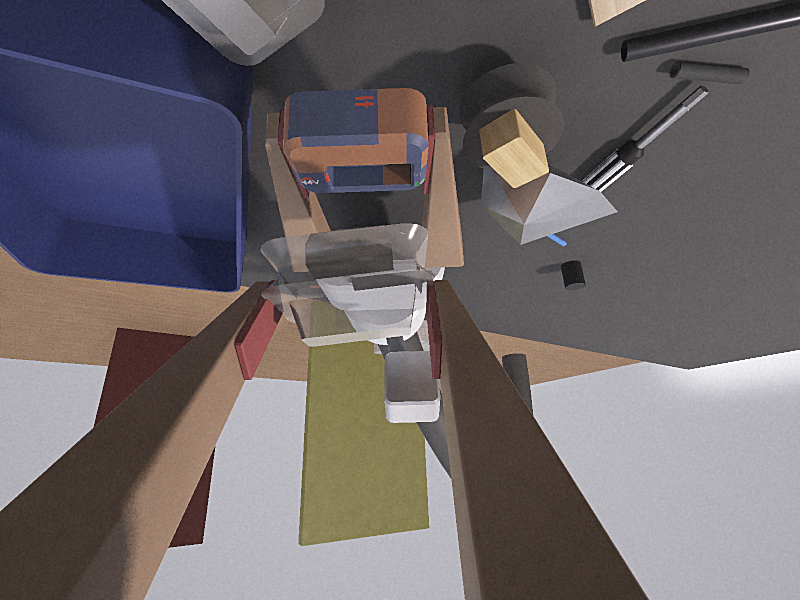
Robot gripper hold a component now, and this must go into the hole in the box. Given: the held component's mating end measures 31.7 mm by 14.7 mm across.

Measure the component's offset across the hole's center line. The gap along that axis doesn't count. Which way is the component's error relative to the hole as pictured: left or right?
Left
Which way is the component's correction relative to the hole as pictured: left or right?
Right
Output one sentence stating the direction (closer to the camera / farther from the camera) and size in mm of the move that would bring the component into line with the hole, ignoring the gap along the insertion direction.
Move it 5.4 mm closer to the camera.
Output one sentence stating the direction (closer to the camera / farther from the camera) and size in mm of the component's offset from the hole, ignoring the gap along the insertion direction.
The component is 5.4 mm farther from the camera.
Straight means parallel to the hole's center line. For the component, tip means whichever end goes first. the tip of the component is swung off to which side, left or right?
left
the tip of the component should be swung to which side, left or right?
right
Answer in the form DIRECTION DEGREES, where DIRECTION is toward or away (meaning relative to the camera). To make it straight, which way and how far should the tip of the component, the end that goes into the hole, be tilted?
toward 4
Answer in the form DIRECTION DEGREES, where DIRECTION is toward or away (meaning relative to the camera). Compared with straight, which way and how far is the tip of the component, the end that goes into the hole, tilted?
away 4
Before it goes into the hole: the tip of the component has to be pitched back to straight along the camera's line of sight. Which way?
Toward the lens
